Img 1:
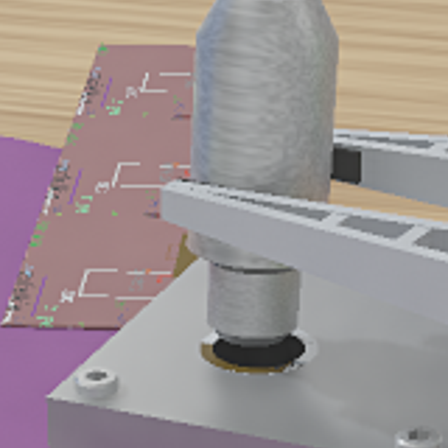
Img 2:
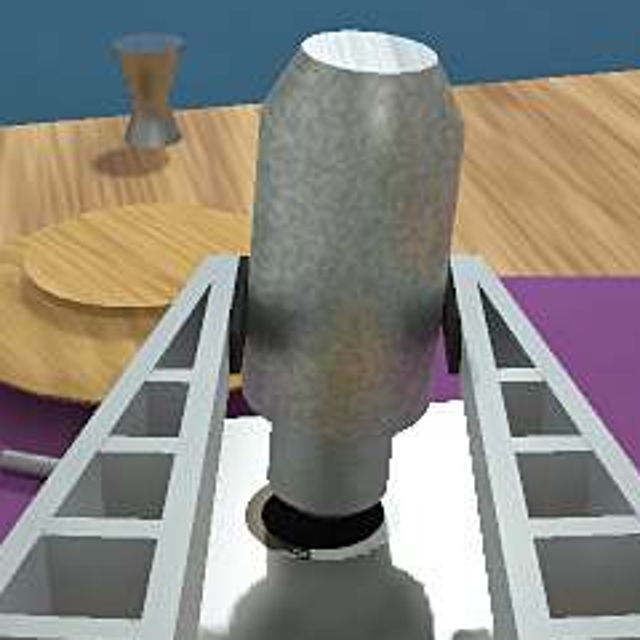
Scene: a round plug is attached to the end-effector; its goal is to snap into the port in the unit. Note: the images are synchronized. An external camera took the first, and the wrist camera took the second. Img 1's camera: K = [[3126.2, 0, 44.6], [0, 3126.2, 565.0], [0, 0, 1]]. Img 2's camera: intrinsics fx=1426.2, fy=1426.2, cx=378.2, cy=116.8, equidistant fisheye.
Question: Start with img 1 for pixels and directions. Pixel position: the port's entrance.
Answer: (258, 348)
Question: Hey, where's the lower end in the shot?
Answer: (251, 335)
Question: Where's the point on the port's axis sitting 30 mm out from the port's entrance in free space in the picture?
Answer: (259, 161)
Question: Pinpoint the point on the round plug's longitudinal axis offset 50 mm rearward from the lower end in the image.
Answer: (269, 8)
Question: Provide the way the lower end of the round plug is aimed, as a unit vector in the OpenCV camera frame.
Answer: [-0.02, 0.91, 0.41]
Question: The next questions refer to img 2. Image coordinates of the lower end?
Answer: (326, 494)
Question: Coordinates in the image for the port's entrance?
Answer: (323, 513)
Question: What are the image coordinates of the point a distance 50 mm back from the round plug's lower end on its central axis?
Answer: (367, 77)
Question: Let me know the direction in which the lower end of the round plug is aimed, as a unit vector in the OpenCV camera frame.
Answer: [-0.10, 0.94, 0.33]
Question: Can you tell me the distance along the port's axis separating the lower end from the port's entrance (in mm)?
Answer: 1.7 mm
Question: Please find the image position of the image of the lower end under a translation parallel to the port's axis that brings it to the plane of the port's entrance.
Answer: (326, 506)
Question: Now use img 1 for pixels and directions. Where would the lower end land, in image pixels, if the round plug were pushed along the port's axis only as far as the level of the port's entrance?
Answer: (251, 345)
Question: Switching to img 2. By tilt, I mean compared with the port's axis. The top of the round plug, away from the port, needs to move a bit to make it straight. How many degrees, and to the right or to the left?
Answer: 6° to the left
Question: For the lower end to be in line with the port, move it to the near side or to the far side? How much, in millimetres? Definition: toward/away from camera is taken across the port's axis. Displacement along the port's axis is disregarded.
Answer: near side, 1.5 mm
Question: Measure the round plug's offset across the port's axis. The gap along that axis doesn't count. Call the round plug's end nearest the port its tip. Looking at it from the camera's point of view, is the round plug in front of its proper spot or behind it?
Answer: behind
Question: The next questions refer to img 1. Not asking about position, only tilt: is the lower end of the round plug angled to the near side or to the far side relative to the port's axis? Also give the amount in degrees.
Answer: near side, 5°
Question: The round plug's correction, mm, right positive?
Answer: 1.1 mm
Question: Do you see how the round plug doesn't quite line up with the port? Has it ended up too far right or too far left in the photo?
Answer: It's ended up too far left.
